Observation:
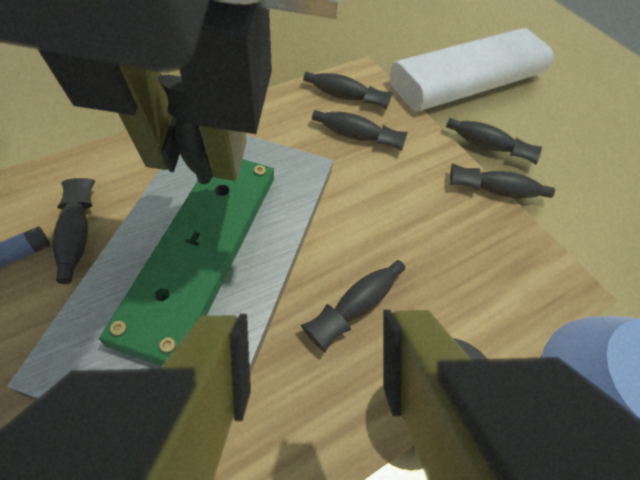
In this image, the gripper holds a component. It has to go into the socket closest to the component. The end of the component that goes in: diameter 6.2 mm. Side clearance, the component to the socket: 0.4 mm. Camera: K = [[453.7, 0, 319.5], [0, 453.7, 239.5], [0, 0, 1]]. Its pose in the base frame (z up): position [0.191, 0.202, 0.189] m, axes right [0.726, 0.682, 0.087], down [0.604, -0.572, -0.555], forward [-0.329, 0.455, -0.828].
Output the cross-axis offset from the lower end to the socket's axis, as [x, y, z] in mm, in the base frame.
[2.6, 6.7, 0.0]

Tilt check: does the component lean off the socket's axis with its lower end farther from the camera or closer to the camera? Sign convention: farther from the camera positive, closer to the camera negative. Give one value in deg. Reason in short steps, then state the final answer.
If it were straight, the component would be seen about 42° from end-on
It's seen about 36° from end-on
Its back end leans 42 - 36 = 6° closer to the camera, so its lower end points farther from the camera
Answer: 6

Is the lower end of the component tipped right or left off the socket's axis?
right

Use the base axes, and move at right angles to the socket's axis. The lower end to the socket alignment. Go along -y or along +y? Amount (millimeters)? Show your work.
Move right ≈ 7.1 mm, along [0.54, 0.84, 0.00]
Move farther from the camera ≈ 1.4 mm, along [-0.84, 0.54, 0.00]
y: 7.1 × 0.84 + 1.4 × 0.54 = 6.7 mm
Answer: 6.7 mm +y

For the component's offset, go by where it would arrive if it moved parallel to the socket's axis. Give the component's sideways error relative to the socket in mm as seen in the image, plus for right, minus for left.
-7.1 mm

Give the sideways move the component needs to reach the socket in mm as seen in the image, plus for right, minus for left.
+7.1 mm

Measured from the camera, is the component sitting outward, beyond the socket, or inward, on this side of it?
Inward

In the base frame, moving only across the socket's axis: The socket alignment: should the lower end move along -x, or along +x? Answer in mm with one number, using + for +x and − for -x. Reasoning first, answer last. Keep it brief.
Move right ≈ 7.1 mm, along [0.54, 0.84, 0.00]
Move farther from the camera ≈ 1.4 mm, along [-0.84, 0.54, 0.00]
x: 7.1 × 0.54 + 1.4 × -0.84 = 2.7 mm
Answer: 2.7

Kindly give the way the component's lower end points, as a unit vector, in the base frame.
[-0.07, 0.09, -0.99]
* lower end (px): (204, 179)
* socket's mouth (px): (221, 190)
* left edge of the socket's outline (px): (214, 191)
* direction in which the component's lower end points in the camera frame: [-0.08, 0.45, 0.89]
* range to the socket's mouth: 22.2 cm
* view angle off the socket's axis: 40°
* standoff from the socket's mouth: 11.0 mm
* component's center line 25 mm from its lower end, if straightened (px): (196, 137)
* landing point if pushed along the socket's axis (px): (207, 194)
